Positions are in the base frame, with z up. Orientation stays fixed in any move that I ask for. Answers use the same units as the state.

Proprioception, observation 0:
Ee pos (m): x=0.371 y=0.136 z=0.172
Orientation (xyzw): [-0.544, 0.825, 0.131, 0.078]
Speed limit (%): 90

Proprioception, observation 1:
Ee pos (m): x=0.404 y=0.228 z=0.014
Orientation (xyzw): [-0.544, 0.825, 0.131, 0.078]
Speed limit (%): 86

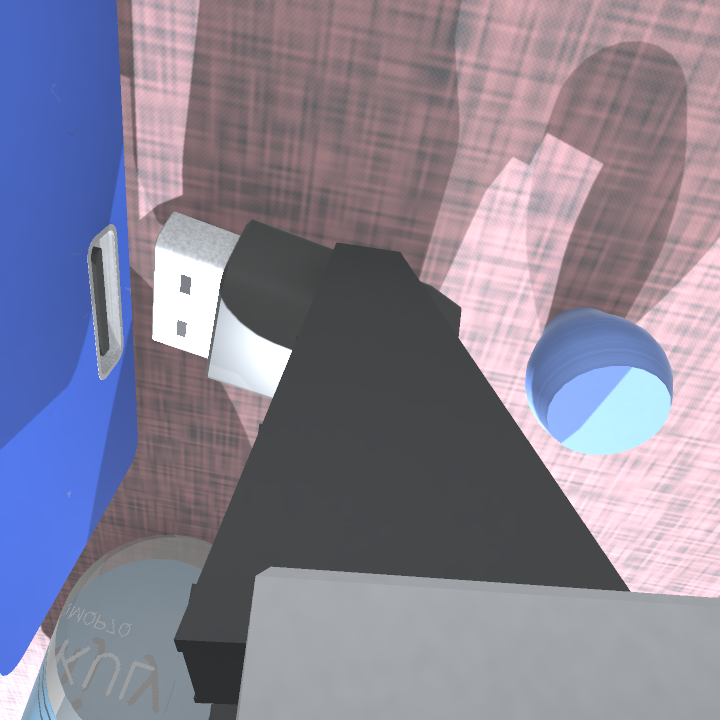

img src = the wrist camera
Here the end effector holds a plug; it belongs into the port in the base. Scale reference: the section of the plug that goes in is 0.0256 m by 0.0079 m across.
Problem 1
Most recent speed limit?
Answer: 86%
